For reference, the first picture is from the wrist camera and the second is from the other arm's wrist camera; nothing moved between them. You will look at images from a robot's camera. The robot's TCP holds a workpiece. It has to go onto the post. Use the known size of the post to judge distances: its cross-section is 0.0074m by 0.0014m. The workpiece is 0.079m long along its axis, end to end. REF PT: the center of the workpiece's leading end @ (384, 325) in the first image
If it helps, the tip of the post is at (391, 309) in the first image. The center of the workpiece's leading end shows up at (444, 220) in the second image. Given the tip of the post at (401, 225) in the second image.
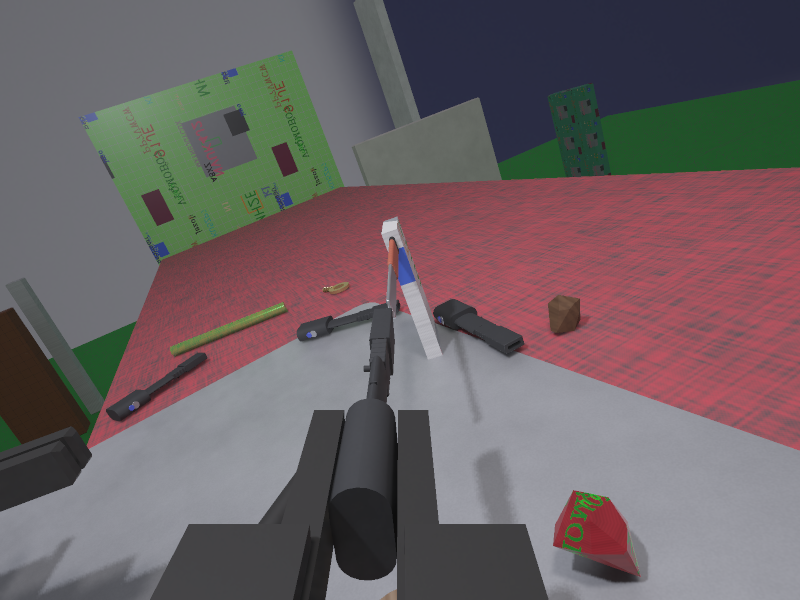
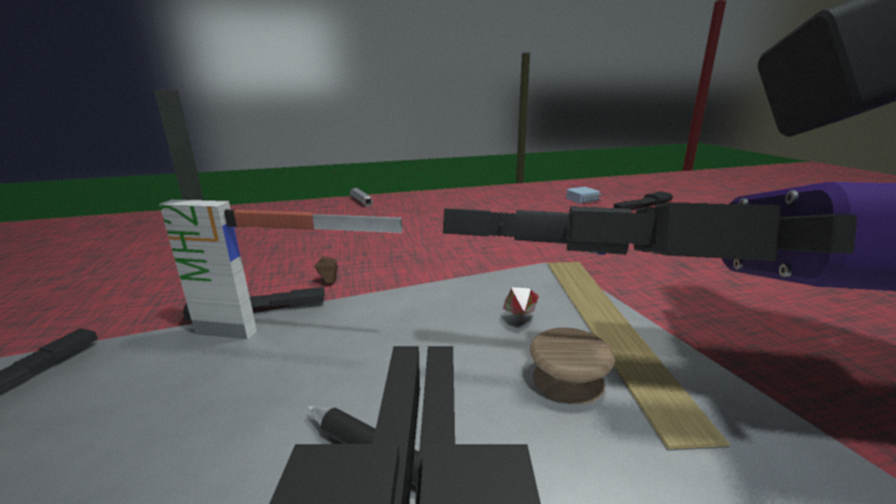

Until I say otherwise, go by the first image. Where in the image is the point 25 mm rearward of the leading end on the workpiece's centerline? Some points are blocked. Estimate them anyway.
(380, 366)

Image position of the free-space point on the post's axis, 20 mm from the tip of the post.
(389, 333)

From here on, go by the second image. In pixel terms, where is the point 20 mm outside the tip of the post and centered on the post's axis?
(444, 227)

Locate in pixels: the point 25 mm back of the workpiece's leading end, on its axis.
(499, 224)

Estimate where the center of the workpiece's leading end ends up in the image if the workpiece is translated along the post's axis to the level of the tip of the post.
(401, 219)

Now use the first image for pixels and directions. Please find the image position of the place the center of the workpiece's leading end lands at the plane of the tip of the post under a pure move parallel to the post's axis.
(386, 301)

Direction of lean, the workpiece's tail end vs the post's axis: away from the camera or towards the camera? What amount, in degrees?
1 degree away

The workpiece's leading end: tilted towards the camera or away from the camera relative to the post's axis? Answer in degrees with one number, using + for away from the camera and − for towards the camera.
-1

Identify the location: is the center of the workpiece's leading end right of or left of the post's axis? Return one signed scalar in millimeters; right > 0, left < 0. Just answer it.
-2

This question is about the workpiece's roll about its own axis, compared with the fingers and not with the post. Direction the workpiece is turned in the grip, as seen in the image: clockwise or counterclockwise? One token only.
counterclockwise

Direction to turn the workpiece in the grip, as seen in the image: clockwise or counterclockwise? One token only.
clockwise

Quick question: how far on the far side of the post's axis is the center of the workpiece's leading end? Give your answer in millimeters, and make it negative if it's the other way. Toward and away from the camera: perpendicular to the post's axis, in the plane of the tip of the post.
-3

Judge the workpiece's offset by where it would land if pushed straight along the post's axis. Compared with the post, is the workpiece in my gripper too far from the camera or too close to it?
It's too close to the camera.

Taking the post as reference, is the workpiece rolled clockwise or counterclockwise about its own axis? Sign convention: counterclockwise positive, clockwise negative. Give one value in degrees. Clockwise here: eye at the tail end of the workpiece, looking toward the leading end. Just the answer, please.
-15

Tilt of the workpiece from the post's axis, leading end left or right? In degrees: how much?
1 degree right

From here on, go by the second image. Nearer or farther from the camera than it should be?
nearer
